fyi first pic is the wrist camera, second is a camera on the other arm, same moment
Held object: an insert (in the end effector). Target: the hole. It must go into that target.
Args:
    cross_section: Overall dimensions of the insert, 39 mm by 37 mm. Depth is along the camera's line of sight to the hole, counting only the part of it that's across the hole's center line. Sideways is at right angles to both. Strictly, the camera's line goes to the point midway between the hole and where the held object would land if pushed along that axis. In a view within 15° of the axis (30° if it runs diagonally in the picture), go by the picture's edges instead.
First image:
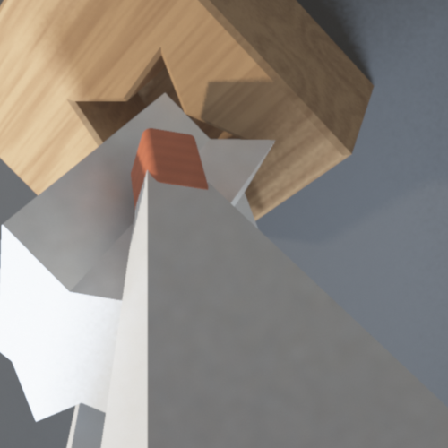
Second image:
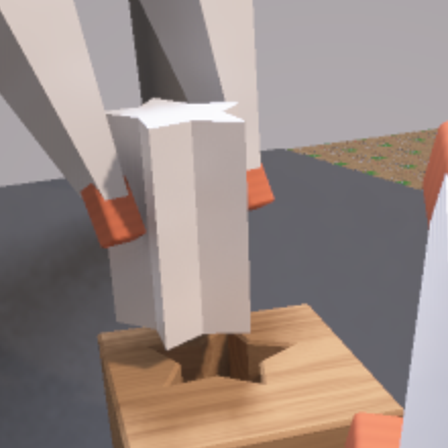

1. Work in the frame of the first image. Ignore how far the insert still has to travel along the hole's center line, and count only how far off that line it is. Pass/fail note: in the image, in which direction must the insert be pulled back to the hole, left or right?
Left

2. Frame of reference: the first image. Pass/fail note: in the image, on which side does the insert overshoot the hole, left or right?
Right

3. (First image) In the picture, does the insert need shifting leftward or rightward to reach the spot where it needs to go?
It needs shifting leftward.

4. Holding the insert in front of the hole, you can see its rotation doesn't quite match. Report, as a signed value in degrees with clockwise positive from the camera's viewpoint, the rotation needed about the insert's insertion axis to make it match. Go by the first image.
+26 degrees

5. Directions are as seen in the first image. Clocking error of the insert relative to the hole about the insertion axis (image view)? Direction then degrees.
CCW 26 deg

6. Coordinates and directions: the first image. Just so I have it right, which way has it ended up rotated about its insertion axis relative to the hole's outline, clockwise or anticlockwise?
Anticlockwise

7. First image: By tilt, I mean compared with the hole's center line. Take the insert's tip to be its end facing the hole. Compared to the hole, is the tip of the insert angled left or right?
Right.

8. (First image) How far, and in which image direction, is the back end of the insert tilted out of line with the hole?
3° to the left

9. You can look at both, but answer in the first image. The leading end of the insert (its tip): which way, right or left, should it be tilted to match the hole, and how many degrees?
Left, 3°
